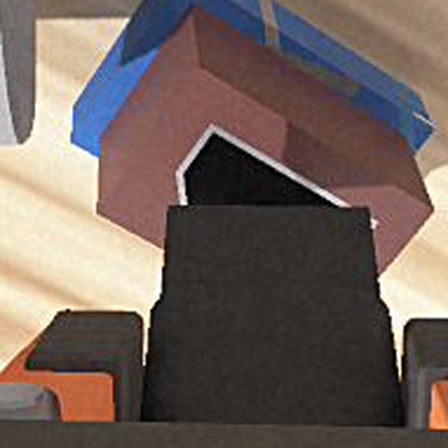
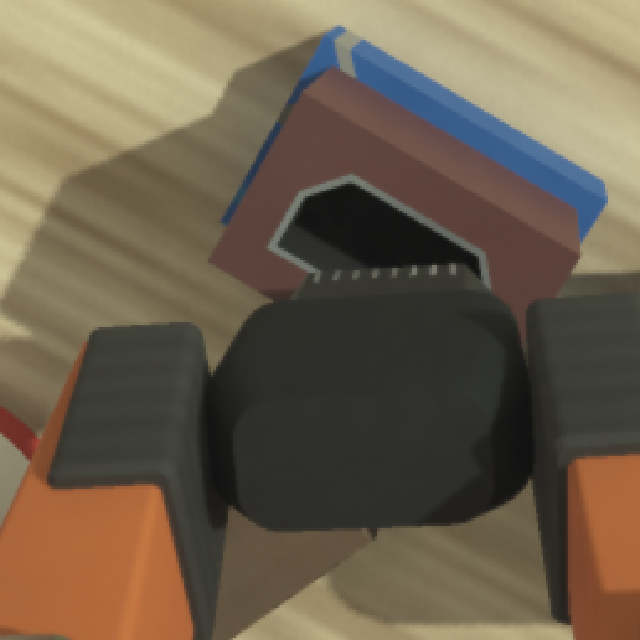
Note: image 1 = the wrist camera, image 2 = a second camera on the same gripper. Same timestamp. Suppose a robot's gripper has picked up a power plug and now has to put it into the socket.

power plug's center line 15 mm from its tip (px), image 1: [269, 329]
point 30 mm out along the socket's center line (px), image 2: [346, 366]
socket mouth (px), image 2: [390, 259]
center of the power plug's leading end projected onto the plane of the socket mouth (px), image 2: [401, 281]

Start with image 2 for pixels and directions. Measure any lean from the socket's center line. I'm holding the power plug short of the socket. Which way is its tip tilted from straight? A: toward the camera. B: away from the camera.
B

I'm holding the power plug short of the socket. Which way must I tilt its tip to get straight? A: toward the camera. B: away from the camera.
A
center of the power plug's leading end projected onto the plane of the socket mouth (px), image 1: [259, 193]
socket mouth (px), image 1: [267, 212]

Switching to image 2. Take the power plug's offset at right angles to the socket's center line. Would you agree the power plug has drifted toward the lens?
No
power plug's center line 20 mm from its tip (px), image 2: [377, 382]
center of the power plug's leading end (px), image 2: [389, 315]

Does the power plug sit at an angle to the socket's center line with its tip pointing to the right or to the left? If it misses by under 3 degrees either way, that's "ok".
ok

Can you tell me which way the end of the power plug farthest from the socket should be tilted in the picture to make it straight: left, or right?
Left
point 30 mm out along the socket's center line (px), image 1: [295, 367]
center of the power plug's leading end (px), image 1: [267, 241]
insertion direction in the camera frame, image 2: [0.13, -0.22, 0.97]

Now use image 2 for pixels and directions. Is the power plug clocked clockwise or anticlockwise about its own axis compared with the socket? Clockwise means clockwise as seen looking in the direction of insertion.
anticlockwise

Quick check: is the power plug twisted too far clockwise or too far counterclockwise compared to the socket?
counterclockwise

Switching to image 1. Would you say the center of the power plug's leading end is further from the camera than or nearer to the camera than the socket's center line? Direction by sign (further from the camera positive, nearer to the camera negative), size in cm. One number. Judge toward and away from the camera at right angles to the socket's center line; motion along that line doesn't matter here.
-0.26

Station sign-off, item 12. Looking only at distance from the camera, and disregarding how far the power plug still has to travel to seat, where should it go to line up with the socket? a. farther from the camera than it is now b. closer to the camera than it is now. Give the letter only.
a

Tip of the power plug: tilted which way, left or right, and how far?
5° to the right
